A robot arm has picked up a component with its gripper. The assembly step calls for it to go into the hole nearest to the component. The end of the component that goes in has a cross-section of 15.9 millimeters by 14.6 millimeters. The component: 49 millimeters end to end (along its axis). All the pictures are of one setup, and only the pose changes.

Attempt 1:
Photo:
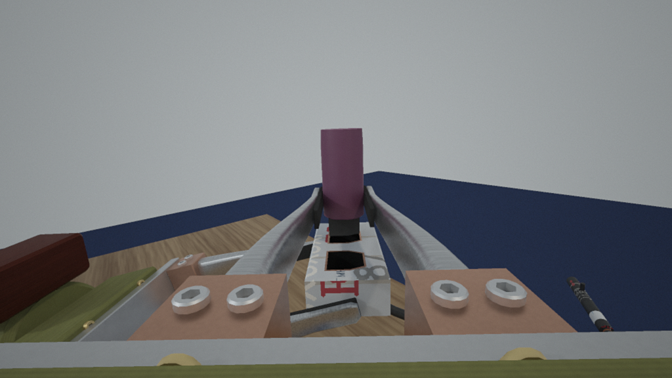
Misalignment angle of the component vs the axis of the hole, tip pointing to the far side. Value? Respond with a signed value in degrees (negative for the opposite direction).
0
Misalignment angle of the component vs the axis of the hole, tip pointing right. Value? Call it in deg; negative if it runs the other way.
0
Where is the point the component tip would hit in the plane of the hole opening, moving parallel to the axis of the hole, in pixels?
(344, 236)
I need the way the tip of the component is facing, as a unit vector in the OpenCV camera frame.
[0.04, 0.97, 0.23]
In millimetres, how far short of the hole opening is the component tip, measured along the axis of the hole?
3.4 mm

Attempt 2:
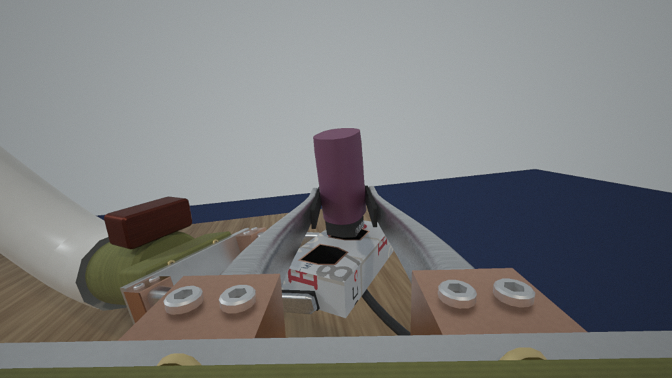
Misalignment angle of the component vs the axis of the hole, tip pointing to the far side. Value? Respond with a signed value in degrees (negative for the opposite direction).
9
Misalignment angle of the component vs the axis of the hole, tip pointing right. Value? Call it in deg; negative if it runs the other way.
3
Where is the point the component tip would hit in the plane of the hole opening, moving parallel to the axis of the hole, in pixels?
(346, 232)
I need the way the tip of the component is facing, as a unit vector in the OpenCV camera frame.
[0.10, 0.92, 0.38]
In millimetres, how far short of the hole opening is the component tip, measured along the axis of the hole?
1.9 mm
